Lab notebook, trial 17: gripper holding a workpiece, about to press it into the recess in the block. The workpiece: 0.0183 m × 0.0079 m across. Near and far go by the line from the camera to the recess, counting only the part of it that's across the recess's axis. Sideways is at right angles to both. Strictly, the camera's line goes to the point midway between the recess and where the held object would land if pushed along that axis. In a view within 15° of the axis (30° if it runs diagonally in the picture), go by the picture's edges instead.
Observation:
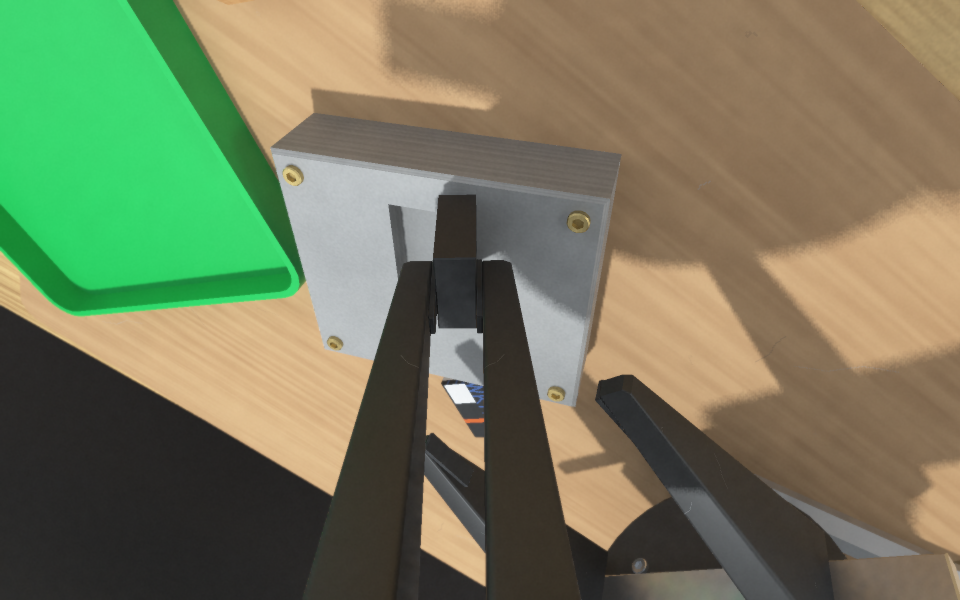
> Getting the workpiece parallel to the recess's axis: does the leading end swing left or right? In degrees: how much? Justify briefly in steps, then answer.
Leading end at (458, 229)
20 mm back along its center line: (456, 289)
If it were straight, that would be at (426, 285)
The difference has a component of 27.3 px right
At about 5.1 px/mm, that's 27.3 / 5.1 = 5.4 mm
Its rear end leans asin(5.4 / 20) = 16° that way, so its leading end points left
=> Right, 16°
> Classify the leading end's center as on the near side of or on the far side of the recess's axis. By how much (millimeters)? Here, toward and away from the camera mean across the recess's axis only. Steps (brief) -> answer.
Leading end at (458, 229), recess at (419, 251)
Gap along the axis ≈ 1.4 mm
Pushed straight in, it lands at (460, 226)
Its miss has a component of 42.8 px to the near side
Scale that way ≈ 3.27 px/mm
Offset = 42.8 / 3.27 = 13.1 mm
=> Near side, 13.1 mm
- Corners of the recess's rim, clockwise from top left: (388, 204), (443, 213), (448, 294), (398, 284)
